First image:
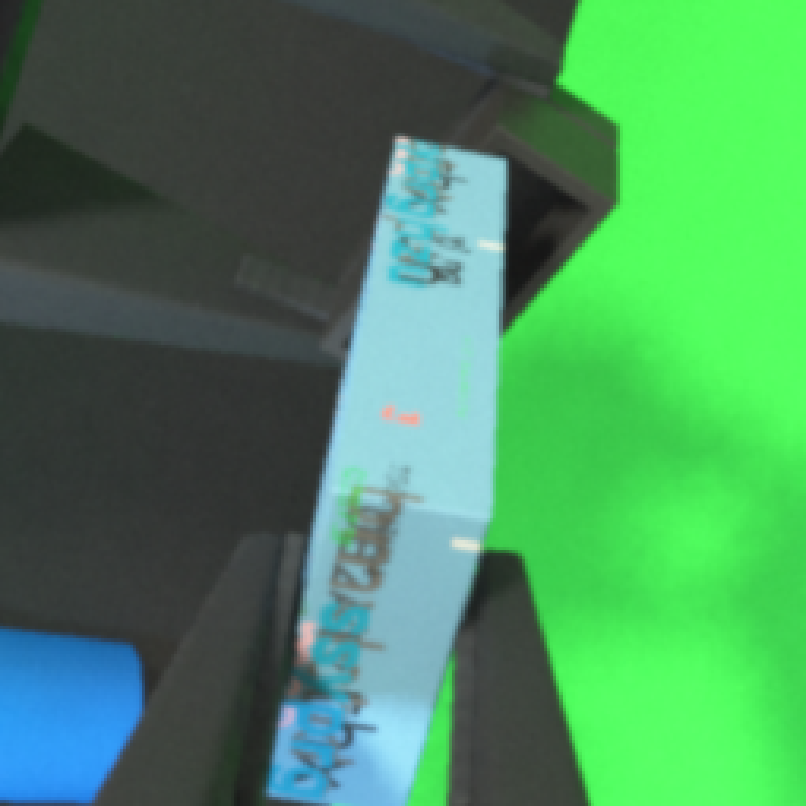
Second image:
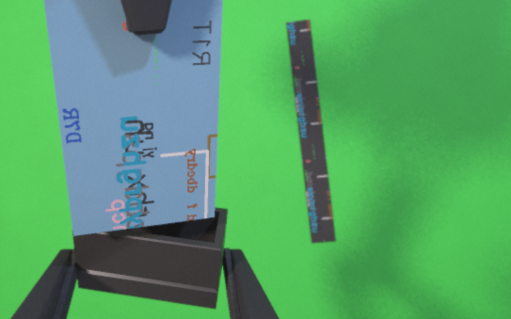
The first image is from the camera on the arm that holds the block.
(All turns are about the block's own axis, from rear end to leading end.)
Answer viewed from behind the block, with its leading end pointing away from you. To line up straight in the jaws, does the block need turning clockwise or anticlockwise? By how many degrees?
8° anticlockwise

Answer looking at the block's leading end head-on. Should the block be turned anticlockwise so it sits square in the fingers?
No

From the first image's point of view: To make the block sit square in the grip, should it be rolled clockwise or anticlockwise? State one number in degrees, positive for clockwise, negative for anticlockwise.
-8
